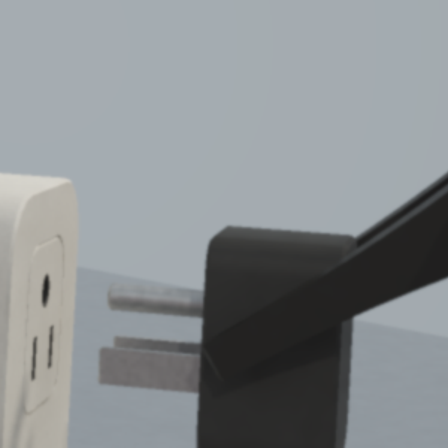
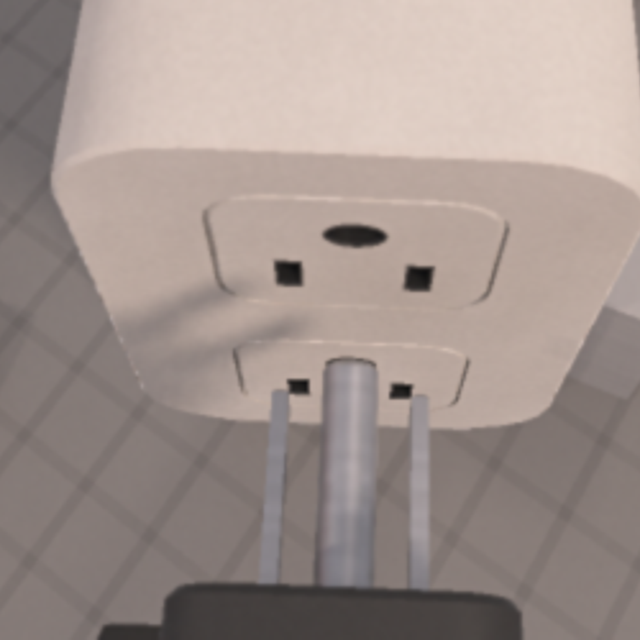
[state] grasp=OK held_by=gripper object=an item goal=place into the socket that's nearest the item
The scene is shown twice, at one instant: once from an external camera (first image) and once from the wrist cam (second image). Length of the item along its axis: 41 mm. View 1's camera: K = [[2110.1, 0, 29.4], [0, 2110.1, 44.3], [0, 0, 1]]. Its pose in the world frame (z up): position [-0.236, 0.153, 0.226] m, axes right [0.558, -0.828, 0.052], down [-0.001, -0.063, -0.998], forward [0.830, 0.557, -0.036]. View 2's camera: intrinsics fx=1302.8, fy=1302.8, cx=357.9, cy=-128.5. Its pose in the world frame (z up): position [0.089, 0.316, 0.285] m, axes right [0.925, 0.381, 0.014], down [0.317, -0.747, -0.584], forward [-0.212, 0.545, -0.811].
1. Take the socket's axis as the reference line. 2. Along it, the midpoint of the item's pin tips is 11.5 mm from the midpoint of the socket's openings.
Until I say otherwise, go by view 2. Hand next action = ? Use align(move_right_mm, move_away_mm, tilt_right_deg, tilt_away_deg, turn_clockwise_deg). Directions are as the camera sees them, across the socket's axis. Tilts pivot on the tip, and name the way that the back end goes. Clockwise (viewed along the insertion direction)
align(-0.1, 0.0, 0, 0, 0)

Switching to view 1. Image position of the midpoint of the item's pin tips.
(107, 329)

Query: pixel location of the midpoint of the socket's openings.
(44, 323)

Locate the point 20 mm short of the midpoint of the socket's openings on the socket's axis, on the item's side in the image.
(155, 334)

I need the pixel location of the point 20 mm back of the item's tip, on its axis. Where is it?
(221, 339)

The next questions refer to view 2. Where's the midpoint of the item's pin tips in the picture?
(350, 384)

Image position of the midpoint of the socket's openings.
(354, 258)

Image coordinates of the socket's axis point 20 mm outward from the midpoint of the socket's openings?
(345, 487)

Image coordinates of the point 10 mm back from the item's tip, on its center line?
(346, 506)

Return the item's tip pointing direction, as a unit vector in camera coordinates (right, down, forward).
[0.03, -0.81, 0.59]

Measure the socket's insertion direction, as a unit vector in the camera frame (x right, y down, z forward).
[0.04, -0.81, 0.58]

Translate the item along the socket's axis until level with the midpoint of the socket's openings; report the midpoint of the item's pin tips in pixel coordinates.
(355, 258)

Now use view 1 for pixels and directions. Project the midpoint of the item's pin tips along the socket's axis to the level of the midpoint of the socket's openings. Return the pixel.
(44, 323)
